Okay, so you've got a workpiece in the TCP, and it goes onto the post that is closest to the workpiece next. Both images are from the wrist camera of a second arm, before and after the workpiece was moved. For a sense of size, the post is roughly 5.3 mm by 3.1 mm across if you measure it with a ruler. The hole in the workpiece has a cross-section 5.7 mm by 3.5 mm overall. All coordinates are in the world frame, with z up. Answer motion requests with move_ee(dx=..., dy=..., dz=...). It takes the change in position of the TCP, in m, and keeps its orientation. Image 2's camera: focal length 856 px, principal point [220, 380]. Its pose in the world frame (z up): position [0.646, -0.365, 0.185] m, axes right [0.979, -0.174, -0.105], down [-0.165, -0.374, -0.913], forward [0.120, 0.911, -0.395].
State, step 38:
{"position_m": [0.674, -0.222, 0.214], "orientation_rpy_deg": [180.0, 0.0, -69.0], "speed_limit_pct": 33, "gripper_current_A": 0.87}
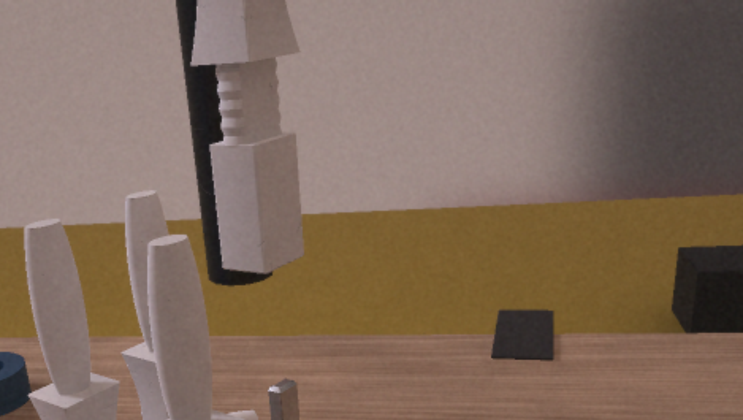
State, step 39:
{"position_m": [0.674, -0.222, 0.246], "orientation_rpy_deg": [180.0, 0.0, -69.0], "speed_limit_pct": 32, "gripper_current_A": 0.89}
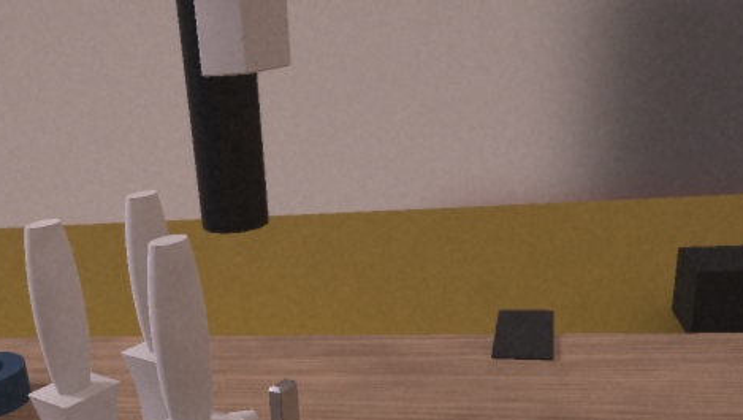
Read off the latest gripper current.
0.89 A
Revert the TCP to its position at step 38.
move_ee(dx=0.000, dy=0.000, dz=-0.032)
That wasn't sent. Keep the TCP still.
move_ee(dx=0.000, dy=0.000, dz=0.000)
